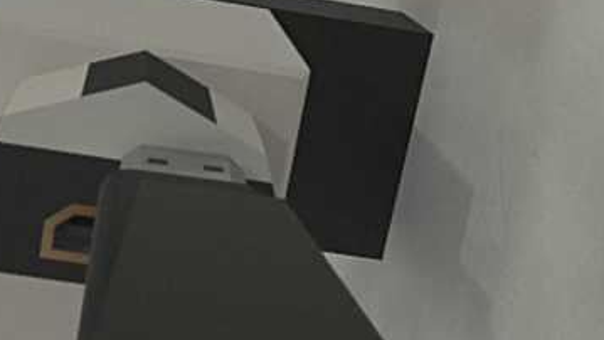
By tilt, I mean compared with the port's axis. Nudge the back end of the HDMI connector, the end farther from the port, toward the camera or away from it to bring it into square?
Toward the camera

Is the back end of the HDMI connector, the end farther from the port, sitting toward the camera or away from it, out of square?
Away from it

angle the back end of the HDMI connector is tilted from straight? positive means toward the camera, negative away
-9.9°

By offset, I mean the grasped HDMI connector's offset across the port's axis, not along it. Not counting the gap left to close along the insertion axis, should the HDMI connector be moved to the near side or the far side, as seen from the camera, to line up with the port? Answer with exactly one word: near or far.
far

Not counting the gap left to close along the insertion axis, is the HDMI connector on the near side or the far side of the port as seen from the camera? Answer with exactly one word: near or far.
near

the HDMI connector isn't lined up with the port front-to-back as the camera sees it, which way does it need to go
back, away from the camera

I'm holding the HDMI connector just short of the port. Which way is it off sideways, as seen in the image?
Right.

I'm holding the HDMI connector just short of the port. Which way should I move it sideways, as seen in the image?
Left.

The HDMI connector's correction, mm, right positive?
-8 mm
